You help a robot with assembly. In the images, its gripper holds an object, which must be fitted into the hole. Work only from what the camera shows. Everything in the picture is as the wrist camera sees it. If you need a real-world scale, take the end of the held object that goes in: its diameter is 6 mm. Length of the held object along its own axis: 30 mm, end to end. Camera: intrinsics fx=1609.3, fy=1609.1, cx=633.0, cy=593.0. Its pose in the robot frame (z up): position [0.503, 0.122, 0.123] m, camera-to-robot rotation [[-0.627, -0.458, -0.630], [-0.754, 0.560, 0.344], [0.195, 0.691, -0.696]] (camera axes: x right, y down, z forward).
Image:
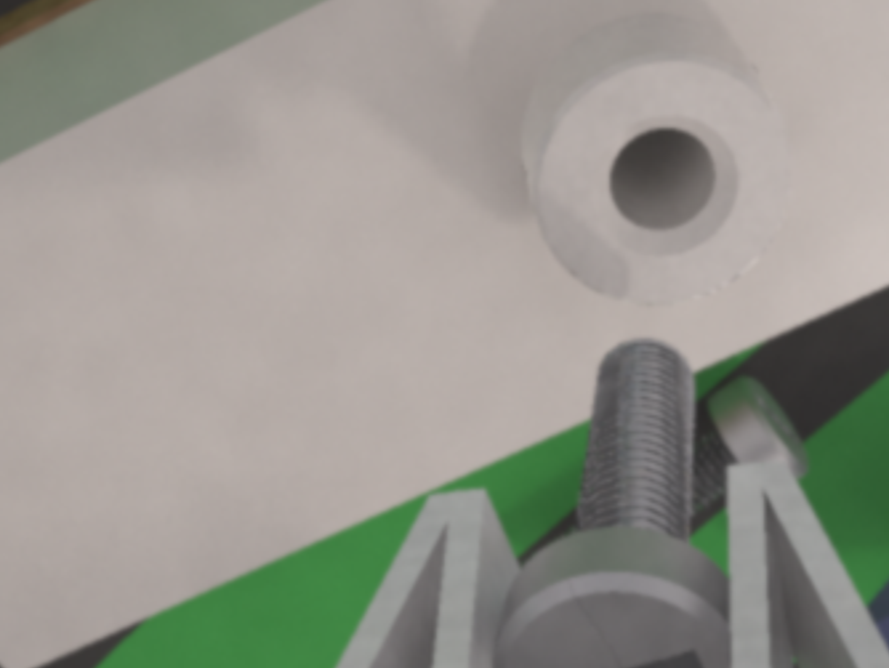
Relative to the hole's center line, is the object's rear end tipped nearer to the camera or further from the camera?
Nearer
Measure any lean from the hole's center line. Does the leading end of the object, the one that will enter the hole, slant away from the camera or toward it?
away
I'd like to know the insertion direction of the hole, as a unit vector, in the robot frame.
[-0.13, 0.04, -0.99]
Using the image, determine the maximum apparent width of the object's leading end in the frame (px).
96
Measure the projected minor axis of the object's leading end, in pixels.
87
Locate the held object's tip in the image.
[645, 380]
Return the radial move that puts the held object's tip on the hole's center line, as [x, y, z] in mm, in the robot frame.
[5.9, -7.8, -1.1]
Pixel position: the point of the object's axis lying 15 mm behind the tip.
[634, 510]
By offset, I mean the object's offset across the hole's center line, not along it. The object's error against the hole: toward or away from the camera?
Away
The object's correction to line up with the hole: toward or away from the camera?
Toward
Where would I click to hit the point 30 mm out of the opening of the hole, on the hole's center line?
[772, 459]
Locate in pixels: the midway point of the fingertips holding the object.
[633, 565]
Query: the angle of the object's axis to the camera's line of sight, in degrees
27
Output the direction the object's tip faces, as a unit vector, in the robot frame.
[-0.29, -0.06, -0.95]
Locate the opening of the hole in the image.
[665, 187]
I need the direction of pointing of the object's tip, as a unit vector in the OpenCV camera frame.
[0.05, -0.56, 0.83]
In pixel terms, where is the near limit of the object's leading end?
[631, 337]
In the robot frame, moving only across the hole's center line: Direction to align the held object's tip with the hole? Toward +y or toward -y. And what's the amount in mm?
8 mm -y
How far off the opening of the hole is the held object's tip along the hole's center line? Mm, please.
6 mm
